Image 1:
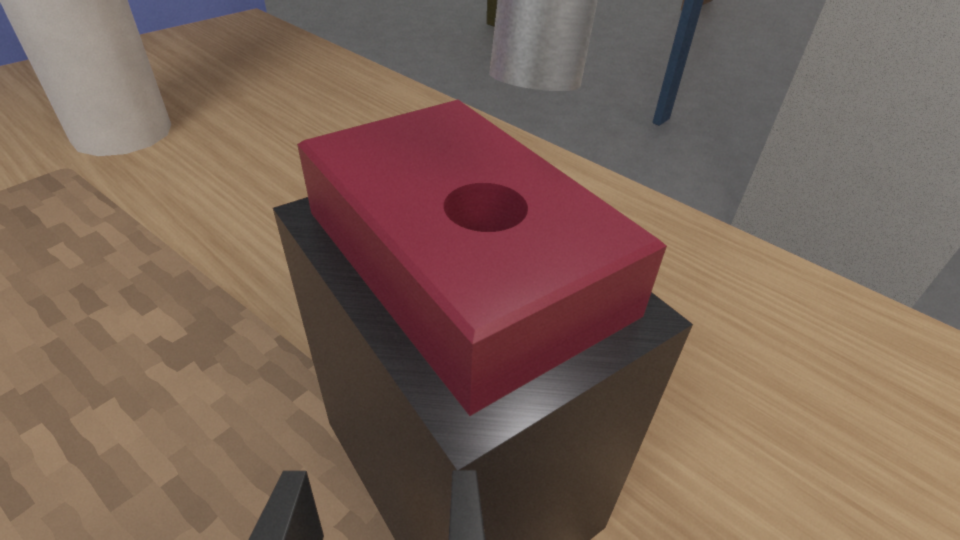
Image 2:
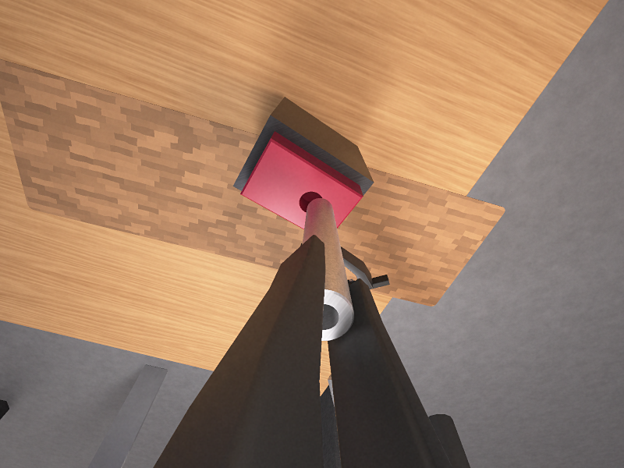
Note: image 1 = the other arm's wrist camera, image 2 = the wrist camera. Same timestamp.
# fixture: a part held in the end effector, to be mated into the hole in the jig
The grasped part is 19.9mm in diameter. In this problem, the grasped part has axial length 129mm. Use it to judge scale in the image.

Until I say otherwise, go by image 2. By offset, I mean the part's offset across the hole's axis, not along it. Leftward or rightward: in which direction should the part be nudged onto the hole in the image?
Leftward
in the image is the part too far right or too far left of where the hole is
too far right
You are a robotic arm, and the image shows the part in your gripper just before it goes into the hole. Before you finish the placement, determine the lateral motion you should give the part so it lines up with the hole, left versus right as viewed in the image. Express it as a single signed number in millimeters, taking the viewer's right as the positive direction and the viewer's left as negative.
-6.9 mm
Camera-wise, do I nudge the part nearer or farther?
farther
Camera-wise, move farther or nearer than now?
Farther
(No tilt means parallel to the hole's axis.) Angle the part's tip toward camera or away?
toward
